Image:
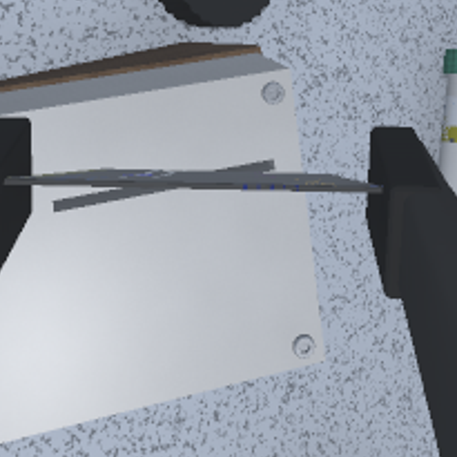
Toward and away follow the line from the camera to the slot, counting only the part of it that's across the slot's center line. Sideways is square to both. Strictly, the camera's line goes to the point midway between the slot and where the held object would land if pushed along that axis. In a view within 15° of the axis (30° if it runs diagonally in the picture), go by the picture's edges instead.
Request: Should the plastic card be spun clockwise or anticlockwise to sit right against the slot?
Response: anticlockwise

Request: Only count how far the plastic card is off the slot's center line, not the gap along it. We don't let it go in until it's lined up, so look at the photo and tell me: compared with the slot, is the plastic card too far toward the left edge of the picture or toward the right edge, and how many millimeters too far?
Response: Toward the right edge, 11 mm

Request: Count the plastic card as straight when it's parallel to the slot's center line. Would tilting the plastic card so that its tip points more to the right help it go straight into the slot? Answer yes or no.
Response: no

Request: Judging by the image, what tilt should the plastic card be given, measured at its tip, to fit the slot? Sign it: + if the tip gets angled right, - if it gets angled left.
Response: -4°

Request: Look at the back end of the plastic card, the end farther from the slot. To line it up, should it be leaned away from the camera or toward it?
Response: Away

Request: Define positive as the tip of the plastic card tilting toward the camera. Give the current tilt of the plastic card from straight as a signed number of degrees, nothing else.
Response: -17

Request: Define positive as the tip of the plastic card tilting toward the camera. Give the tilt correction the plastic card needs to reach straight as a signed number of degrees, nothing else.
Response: 17
